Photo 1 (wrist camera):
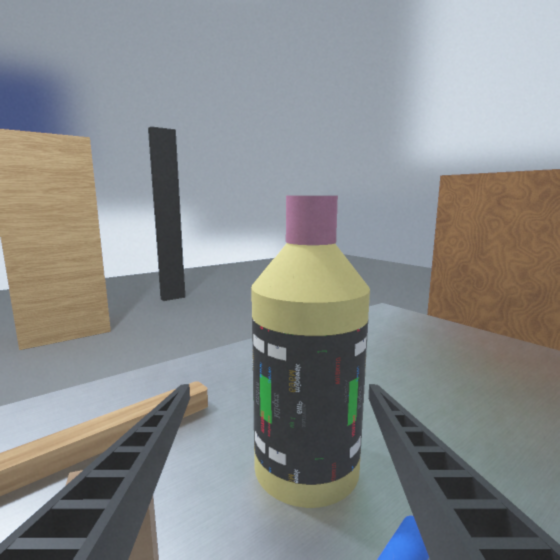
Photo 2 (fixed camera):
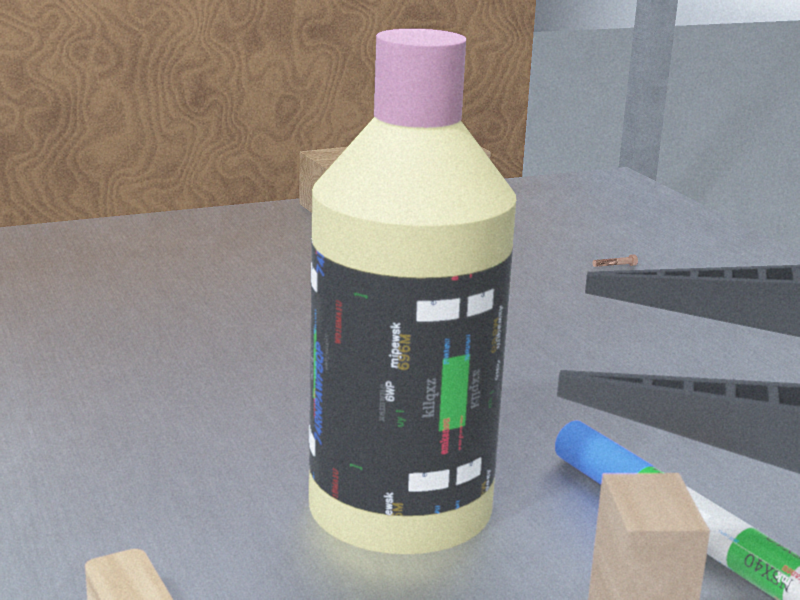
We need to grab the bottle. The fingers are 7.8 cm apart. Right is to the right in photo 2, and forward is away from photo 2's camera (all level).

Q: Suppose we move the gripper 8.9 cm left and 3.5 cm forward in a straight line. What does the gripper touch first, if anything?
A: The bottle
